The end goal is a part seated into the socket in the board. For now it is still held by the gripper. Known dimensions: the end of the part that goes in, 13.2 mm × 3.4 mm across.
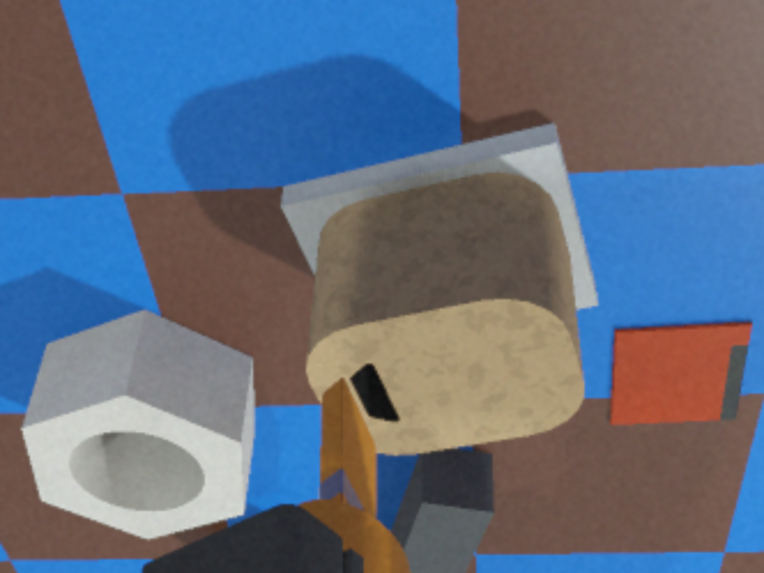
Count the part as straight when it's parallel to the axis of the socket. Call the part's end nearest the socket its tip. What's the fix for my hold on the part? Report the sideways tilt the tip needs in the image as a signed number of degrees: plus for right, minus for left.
3°

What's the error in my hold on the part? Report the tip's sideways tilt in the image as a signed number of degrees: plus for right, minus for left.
-3°

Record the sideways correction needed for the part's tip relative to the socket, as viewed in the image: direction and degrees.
Right, 3°

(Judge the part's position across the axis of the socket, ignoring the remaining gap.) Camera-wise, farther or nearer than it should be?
Nearer

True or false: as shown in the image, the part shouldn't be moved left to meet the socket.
True

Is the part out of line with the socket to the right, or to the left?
left
